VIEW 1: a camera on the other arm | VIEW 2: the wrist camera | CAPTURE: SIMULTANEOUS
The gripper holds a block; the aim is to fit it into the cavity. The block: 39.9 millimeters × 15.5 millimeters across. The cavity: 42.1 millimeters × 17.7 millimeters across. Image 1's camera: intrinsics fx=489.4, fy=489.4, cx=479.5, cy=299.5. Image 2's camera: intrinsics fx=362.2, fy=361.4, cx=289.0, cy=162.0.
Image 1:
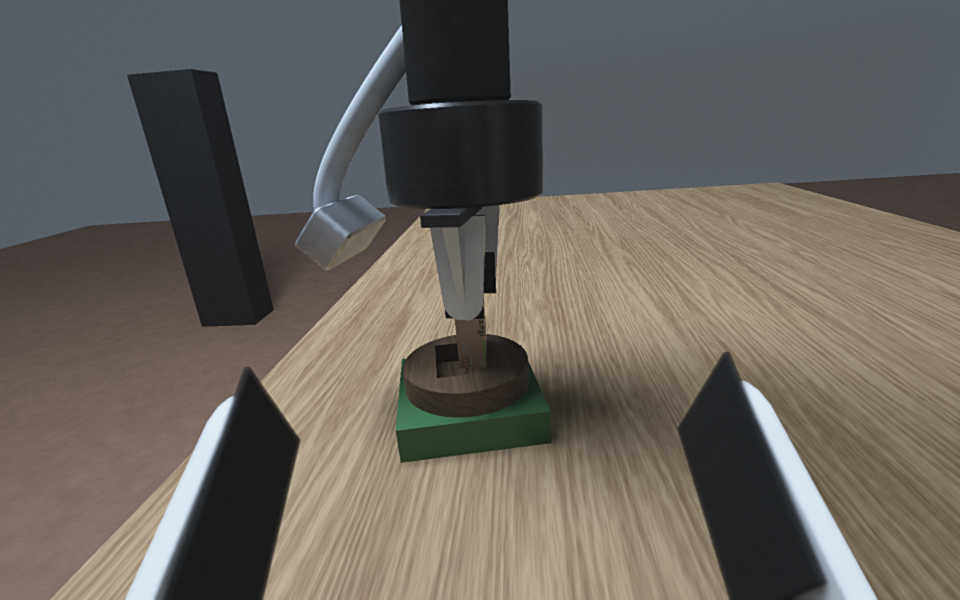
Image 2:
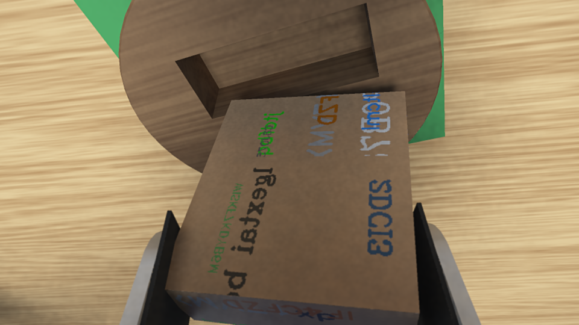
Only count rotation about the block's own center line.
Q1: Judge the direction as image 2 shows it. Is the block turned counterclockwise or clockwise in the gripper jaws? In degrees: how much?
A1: counterclockwise, 10 degrees
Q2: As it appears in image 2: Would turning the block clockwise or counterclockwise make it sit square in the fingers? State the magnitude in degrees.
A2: clockwise, 10 degrees
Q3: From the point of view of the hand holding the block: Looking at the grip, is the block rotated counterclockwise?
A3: yes
